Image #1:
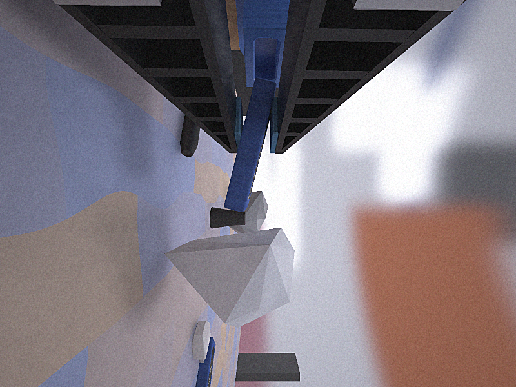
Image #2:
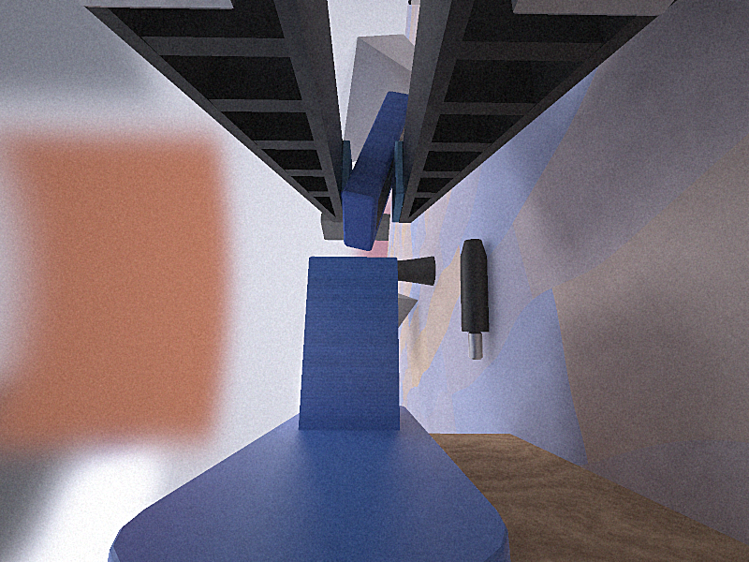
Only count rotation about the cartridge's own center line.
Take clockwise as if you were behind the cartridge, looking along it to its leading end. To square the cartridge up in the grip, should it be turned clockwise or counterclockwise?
Clockwise
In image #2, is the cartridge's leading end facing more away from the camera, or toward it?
Toward
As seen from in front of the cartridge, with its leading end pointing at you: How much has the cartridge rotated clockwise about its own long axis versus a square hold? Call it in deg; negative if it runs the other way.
2
